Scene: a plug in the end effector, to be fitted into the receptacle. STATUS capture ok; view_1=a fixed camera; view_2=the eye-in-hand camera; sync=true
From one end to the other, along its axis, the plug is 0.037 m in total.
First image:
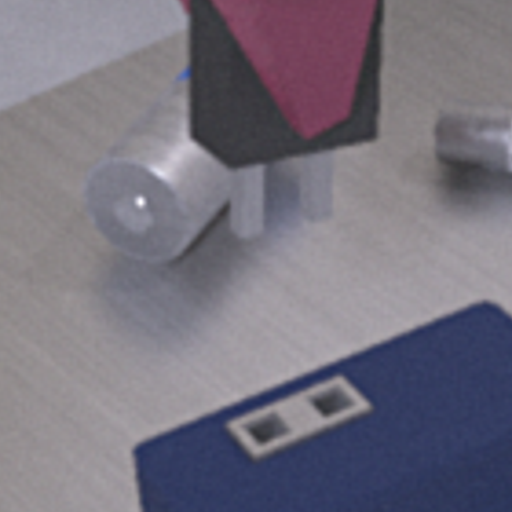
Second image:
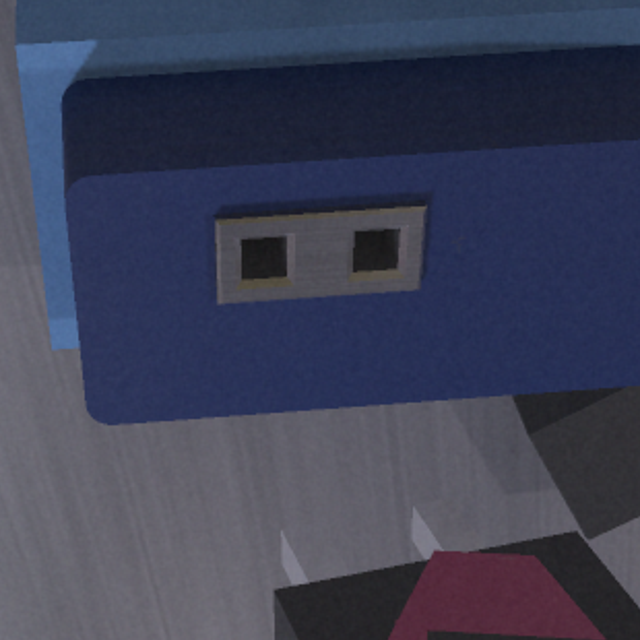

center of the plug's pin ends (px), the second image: (366, 530)
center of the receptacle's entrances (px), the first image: (299, 414)
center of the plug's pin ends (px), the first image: (281, 224)
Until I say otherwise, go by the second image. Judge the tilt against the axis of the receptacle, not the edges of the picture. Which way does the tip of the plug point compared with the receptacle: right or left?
Left
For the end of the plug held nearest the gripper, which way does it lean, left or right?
right
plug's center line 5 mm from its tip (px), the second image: (386, 562)
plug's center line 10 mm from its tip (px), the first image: (282, 163)
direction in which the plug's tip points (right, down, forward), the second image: [-0.26, -0.57, 0.78]
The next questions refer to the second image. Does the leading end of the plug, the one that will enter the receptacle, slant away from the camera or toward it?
away
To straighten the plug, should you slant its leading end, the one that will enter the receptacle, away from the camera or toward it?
toward
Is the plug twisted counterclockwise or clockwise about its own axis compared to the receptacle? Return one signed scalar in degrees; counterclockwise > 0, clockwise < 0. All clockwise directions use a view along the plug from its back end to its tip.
0.0
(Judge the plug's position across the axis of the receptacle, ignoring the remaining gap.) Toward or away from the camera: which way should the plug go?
Toward the camera
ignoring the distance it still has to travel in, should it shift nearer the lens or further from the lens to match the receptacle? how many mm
nearer the lens, 3 mm
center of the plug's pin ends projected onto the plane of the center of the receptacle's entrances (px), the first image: (299, 429)
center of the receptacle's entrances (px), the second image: (321, 258)
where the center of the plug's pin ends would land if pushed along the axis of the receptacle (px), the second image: (304, 285)
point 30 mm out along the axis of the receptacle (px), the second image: (368, 428)
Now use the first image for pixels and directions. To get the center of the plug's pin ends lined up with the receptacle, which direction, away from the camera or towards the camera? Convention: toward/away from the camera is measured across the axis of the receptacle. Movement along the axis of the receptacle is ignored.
away
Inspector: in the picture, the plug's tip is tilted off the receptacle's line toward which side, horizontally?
Left
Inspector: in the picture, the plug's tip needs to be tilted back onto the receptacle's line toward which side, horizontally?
Right
